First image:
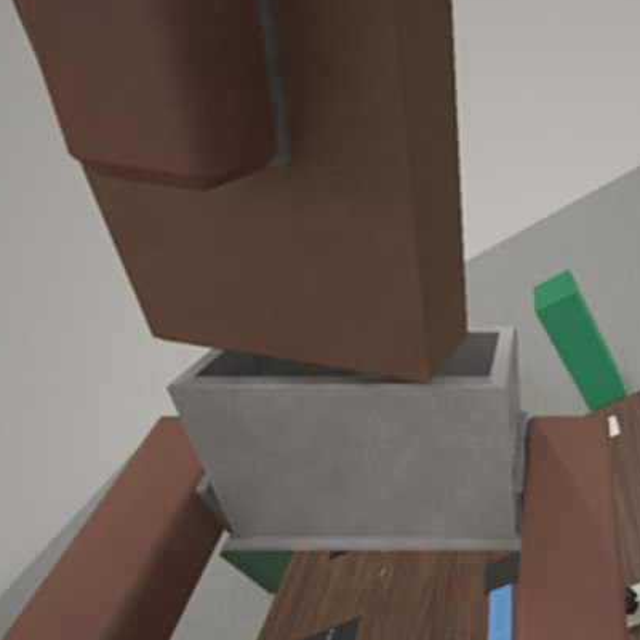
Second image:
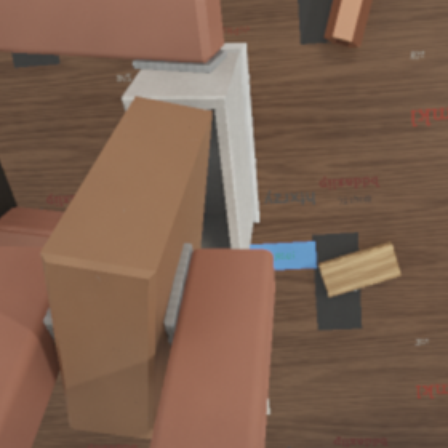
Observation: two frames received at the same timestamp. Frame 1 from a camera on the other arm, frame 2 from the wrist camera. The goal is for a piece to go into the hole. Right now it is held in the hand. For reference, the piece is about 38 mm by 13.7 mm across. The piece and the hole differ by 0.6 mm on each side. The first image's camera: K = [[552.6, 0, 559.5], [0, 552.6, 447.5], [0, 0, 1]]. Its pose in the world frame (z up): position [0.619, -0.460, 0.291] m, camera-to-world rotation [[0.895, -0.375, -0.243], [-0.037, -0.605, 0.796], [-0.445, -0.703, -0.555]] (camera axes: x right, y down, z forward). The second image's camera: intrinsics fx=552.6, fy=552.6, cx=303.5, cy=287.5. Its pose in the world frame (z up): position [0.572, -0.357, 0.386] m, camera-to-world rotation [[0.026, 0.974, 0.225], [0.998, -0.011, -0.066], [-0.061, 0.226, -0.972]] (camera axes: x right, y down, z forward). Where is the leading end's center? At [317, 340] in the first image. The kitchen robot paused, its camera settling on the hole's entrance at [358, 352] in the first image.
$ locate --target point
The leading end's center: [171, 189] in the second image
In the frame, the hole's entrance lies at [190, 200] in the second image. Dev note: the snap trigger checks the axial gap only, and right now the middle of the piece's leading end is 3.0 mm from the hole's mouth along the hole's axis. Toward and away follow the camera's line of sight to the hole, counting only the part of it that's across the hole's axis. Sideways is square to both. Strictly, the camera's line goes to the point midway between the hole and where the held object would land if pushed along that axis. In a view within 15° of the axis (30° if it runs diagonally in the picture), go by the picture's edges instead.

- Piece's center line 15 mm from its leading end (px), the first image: [291, 226]
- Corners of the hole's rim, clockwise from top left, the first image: [193, 376], [245, 331], [500, 331], [490, 376]
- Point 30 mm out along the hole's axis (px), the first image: [302, 106]
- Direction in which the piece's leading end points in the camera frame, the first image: [-0.06, 0.80, 0.60]
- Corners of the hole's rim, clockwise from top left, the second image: [136, 110], [214, 109], [234, 272], [171, 273]
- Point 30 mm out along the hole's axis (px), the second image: [162, 290]
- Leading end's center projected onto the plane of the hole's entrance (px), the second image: [174, 182]
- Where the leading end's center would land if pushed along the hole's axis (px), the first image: [322, 360]

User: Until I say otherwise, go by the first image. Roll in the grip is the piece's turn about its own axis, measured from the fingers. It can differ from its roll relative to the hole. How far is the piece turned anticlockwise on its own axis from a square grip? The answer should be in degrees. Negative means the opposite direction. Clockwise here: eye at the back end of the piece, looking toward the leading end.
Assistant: -11

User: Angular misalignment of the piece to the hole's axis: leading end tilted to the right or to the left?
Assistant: Left

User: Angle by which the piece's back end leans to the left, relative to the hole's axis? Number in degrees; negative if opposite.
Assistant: -2

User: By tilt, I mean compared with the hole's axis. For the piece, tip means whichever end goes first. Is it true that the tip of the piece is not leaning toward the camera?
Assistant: Yes

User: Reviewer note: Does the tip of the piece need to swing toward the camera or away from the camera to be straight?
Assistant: The tip needs to swing 3° toward the camera.

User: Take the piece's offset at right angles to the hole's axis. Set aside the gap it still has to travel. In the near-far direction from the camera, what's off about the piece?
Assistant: It's too near the camera.

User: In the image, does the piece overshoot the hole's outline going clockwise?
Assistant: Yes.

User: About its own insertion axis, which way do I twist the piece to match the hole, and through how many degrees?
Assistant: Counterclockwise, through 12 degrees.
